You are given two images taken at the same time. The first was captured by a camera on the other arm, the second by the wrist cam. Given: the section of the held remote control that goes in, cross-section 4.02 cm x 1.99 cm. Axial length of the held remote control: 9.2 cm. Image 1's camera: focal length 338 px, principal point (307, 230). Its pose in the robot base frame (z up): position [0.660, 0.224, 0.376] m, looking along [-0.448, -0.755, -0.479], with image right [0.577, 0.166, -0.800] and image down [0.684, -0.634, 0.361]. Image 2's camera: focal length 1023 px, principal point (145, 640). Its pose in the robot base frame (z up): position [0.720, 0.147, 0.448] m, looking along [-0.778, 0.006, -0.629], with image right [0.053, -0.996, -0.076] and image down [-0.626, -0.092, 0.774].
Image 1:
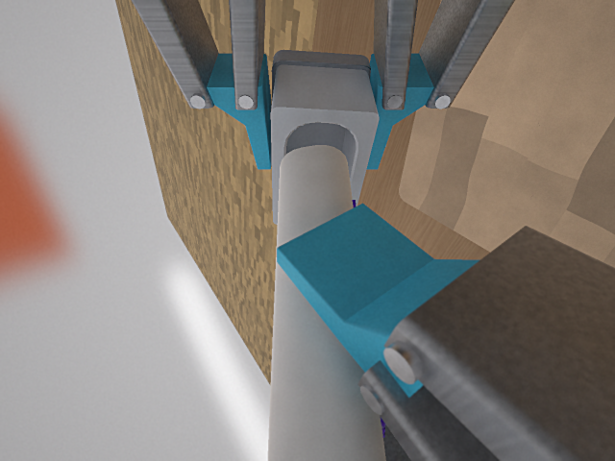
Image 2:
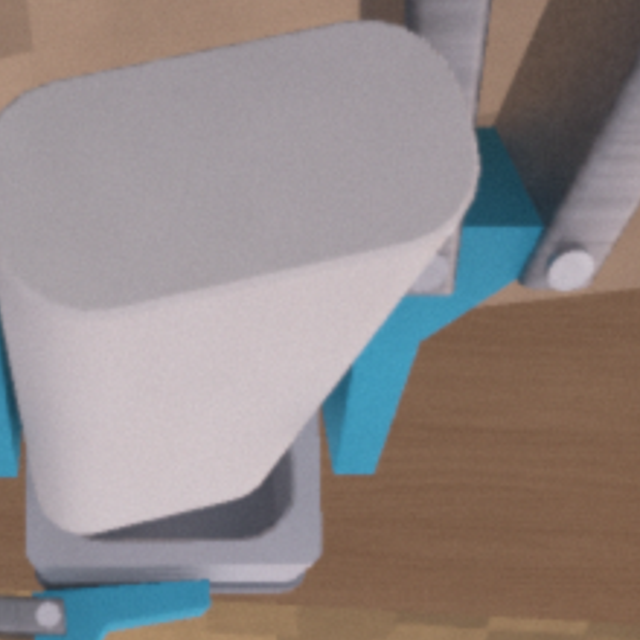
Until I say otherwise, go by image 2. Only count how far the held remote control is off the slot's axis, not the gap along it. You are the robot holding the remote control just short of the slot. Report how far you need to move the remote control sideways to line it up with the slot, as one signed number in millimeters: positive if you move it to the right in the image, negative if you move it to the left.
+4.0 mm

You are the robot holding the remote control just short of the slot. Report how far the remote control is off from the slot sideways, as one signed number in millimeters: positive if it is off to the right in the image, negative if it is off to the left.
-4.0 mm

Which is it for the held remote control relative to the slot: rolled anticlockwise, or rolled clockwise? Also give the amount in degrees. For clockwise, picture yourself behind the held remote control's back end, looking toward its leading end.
anticlockwise, 14°

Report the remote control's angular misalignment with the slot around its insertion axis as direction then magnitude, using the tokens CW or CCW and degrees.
CCW 14

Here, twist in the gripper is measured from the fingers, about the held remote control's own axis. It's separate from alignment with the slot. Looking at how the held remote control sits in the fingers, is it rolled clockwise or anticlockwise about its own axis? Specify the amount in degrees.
anticlockwise, 14°

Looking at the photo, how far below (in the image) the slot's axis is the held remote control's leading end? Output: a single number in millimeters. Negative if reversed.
0.2

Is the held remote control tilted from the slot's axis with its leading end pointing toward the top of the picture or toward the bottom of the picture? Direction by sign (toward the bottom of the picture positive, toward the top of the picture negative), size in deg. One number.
1

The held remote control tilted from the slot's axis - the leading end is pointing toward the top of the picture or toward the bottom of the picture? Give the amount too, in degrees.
down, 1°

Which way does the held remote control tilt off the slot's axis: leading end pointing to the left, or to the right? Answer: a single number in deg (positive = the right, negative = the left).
-4

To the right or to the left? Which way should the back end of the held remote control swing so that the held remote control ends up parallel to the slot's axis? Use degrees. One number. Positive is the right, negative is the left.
-4
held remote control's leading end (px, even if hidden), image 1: (319, 193)
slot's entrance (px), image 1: (318, 177)
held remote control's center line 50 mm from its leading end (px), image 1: (328, 350)
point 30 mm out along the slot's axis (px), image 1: (320, 244)
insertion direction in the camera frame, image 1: [0.00, -0.77, 0.64]
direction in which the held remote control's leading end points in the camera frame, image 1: [-0.02, -0.81, 0.59]
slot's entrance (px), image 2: (173, 474)
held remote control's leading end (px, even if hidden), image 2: (151, 459)
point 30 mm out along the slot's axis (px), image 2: (178, 431)
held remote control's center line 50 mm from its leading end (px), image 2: (180, 354)
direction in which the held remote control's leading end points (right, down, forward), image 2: [-0.06, 0.08, 0.99]
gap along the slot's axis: 12.1 mm
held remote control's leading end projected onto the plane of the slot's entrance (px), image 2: (150, 475)
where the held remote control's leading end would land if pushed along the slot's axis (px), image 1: (318, 169)

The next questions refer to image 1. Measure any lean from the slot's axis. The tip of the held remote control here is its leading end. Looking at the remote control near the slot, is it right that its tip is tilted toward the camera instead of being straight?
Yes

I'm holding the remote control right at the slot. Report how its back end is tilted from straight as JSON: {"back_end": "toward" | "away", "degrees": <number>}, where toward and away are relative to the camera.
{"back_end": "away", "degrees": 4}
